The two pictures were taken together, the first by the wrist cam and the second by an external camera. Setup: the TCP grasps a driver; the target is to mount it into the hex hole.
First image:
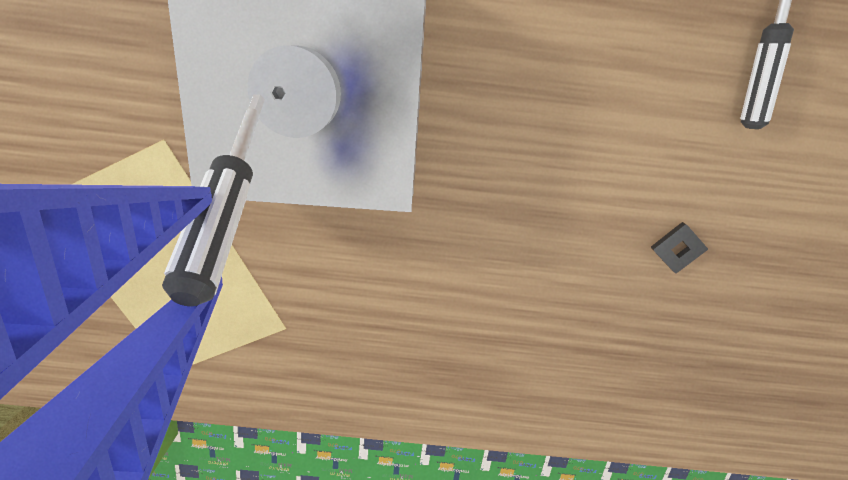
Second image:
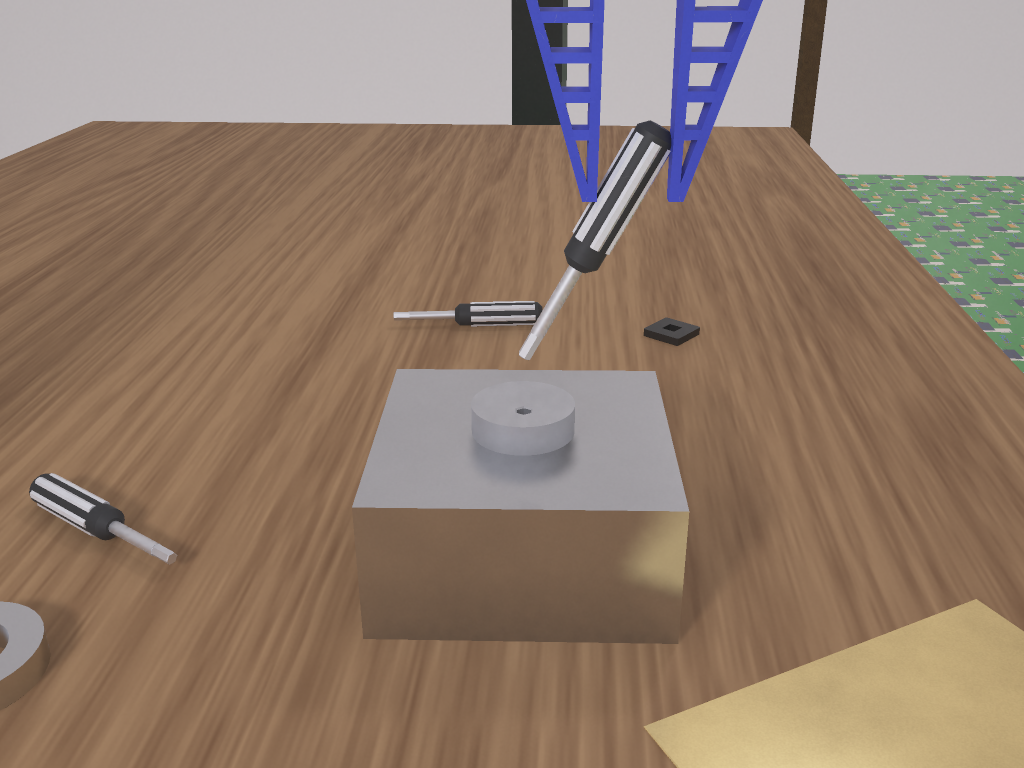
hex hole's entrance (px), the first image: (278, 93)
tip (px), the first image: (258, 98)
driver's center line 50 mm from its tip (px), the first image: (226, 186)
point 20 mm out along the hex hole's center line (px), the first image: (263, 98)
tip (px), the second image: (523, 356)
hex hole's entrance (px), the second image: (523, 410)
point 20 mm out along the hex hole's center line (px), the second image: (523, 362)
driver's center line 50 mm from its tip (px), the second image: (592, 240)
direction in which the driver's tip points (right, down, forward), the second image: [-0.48, 0.81, 0.35]
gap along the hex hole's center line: 23 mm
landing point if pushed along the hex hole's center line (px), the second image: (523, 411)
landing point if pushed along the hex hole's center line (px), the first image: (275, 93)

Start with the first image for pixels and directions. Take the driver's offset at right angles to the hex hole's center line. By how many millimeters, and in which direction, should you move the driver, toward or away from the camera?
1 mm toward the camera

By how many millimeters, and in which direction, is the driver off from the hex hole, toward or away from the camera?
1 mm away from the camera

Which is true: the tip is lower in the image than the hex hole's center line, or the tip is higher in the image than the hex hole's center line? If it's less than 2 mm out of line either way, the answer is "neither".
neither

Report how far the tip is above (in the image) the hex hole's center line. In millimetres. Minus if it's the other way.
0

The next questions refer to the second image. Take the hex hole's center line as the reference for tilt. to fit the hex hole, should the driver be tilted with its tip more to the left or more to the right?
right

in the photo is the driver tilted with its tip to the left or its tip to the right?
left
